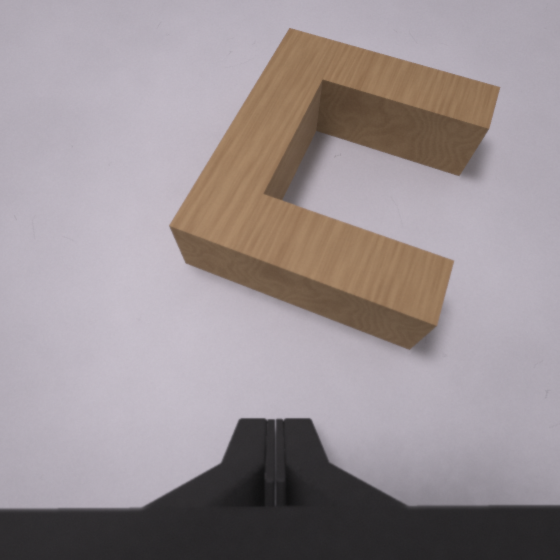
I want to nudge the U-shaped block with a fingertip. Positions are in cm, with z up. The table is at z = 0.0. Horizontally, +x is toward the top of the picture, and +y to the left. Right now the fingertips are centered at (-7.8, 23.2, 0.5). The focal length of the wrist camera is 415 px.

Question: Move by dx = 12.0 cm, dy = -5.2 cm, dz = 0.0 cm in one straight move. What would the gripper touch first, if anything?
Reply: The U-shaped block

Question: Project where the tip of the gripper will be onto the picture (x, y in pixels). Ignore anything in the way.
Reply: (418, 87)

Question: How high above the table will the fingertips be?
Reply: 0.5 cm
